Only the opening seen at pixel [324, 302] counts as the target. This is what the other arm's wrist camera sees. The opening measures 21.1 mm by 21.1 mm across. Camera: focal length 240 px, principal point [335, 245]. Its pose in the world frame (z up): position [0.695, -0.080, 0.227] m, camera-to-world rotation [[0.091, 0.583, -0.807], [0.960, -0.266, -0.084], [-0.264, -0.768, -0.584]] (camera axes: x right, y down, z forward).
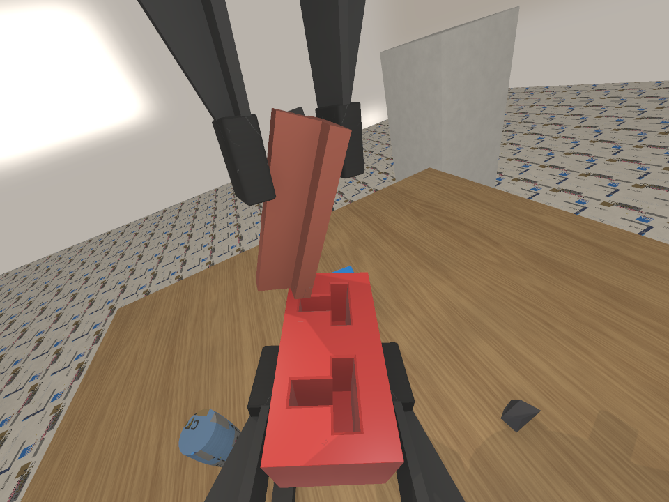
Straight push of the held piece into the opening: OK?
No. Swing the held piece's rear end 15° to the left and 6° toward the viewer, pivoting on its tip. Turn it 20° clockwise, as seen from its rear end. Move the held piece 17.0 mm to the right and 9.9 mm toward the viewer. Then push it straight in.

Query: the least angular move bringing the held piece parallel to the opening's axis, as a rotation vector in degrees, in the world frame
[14, 7, -3]

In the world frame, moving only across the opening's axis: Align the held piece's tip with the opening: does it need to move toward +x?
Yes

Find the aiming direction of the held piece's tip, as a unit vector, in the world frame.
[0.08, -0.49, -0.87]
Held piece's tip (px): [281, 283]
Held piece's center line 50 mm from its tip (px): [299, 167]
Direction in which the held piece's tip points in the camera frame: [-0.23, 0.84, 0.49]
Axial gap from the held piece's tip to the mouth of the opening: 4.7 mm
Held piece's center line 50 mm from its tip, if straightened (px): [258, 170]
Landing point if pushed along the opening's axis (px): [282, 290]
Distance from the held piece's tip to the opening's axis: 19.7 mm
